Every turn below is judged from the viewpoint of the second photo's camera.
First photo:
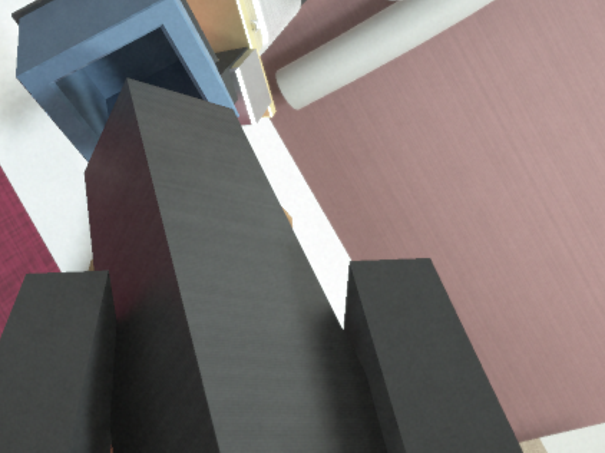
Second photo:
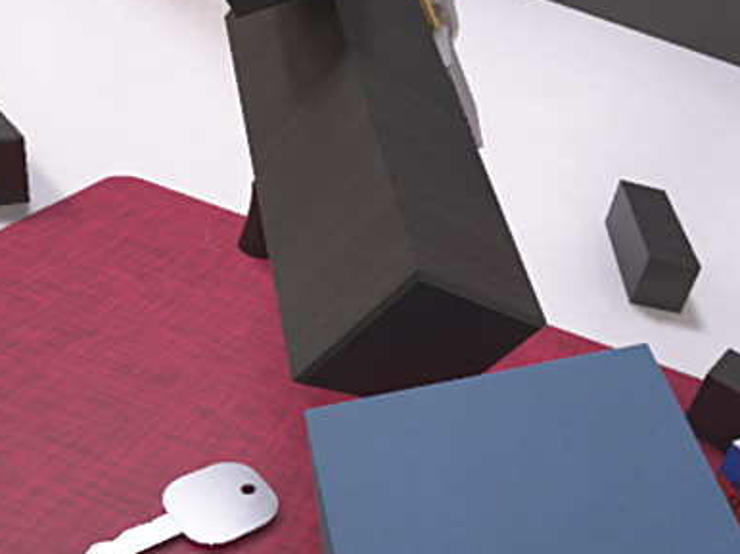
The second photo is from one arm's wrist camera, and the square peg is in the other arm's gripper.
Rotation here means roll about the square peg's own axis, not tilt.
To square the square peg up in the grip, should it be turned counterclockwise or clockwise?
Clockwise
